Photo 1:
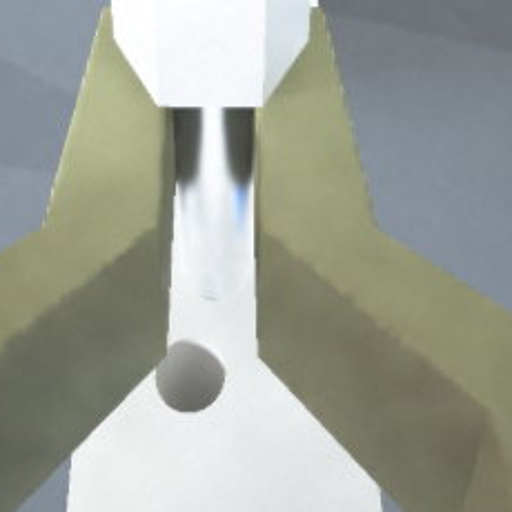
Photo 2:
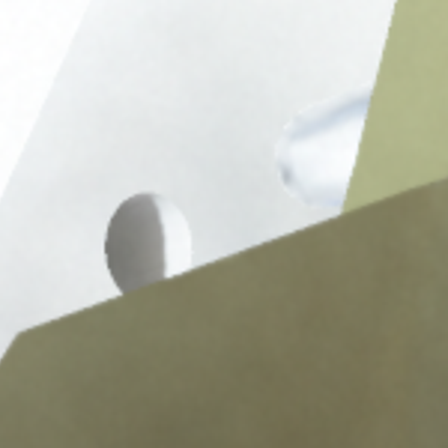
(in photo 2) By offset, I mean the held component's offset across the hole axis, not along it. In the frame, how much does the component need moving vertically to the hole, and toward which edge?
1 mm, toward the bottom edge
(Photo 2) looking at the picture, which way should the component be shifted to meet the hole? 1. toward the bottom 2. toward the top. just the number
1
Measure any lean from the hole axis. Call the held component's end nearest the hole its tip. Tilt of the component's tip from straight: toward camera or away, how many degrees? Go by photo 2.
Toward, 8°
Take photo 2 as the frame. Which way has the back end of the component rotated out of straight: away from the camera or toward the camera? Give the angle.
Away from the camera, 8°
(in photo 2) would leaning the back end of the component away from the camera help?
no
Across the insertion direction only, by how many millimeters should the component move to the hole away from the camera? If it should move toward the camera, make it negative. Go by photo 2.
-6 mm
